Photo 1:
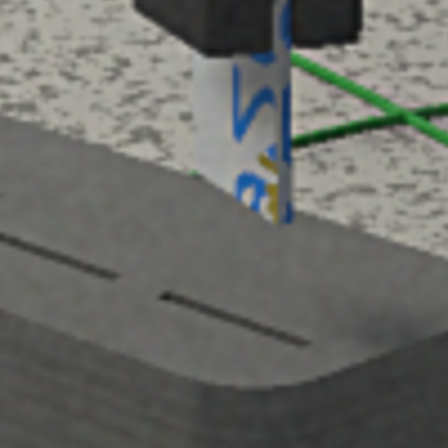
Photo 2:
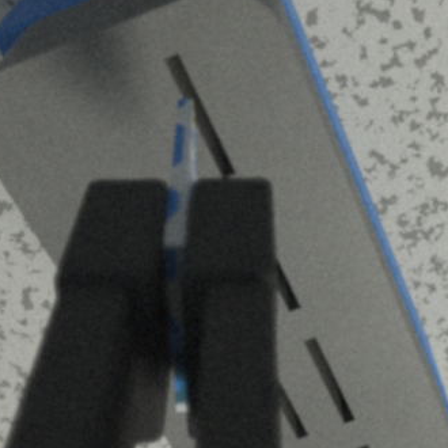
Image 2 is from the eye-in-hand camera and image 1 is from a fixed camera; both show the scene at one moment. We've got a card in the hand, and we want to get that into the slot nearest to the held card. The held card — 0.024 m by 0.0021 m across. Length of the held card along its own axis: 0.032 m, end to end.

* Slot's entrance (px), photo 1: (234, 319)
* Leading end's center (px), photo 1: (243, 197)
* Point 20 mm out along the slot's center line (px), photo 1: (236, 163)
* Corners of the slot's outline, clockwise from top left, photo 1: (155, 296), (169, 291), (315, 342), (301, 347)
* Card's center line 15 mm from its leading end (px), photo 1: (240, 79)
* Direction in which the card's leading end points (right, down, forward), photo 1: [0.03, 0.98, 0.19]
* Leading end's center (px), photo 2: (188, 170)
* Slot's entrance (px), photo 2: (201, 118)
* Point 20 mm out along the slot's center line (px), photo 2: (195, 183)
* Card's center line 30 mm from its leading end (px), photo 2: (180, 320)
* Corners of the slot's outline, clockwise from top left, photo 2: (163, 59), (178, 53), (236, 173), (223, 178)
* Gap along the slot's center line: 15 mm
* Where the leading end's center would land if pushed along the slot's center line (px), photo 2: (194, 122)
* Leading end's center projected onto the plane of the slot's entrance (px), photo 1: (241, 316)
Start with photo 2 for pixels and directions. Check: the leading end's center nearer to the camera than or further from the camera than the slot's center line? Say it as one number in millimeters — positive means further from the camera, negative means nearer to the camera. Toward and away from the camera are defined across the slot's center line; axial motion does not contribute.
1
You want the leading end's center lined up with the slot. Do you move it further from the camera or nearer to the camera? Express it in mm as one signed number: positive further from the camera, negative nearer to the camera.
-1
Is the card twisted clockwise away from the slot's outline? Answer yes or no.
Yes
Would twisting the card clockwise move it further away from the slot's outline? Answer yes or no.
Yes
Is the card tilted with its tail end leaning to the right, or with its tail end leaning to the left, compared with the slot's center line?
Right
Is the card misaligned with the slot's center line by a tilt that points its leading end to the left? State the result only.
Yes
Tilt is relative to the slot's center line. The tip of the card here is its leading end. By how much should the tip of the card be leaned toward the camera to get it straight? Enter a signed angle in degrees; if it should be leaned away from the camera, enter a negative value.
-2°
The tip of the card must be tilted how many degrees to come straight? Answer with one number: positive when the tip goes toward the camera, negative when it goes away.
-2°
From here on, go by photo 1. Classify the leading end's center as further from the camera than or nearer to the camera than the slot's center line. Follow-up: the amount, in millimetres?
Further, 1 mm
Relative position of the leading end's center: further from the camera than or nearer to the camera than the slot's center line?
Further
